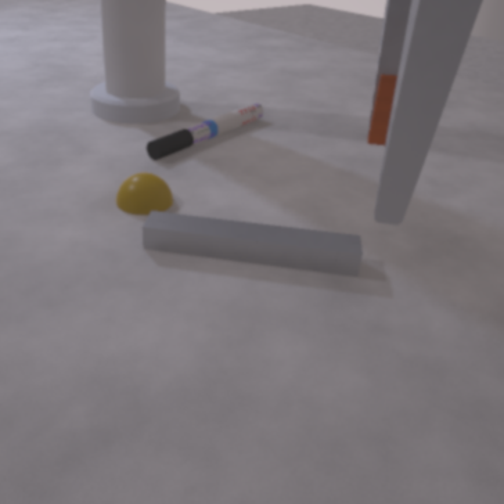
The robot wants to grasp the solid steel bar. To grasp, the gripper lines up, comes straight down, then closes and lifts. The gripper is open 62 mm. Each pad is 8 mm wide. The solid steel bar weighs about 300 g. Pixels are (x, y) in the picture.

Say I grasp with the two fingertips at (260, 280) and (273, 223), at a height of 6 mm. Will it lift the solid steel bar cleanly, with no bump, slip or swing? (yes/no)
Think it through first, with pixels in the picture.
Way in: clear.
The fingers overlap it by 9 mm from their tips.
Width at the pads: 19 mm
Once gripped, the pads press on it head-on.
Weight: about 300 g
Center of mass: (249, 242), 11 mm horizontally from the middle of where it's gripped
The pads can hold that.
Answer: yes
